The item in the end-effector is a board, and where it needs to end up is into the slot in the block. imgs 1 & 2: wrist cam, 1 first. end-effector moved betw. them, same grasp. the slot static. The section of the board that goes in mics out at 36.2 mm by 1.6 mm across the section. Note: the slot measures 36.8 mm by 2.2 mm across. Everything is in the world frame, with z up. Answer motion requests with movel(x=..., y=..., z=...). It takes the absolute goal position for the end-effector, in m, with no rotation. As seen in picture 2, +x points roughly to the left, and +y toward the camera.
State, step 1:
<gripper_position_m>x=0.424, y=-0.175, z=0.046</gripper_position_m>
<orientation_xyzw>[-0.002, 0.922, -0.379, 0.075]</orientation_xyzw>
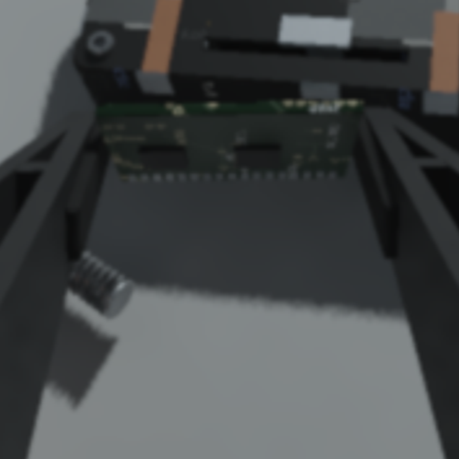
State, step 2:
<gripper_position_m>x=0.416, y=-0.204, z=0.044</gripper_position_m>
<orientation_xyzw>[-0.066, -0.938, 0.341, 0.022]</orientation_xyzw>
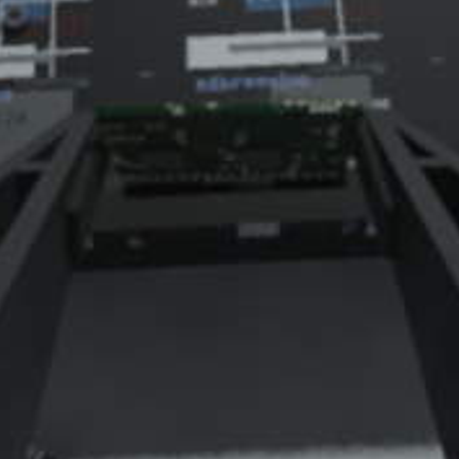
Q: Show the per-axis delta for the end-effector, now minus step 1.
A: x=-0.008, y=-0.029, z=-0.002
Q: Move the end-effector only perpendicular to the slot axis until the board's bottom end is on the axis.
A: movel(x=0.416, y=-0.204, z=0.044)
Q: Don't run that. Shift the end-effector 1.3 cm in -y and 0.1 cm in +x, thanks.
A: movel(x=0.417, y=-0.217, z=0.044)
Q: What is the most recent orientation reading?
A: [-0.066, -0.938, 0.341, 0.022]
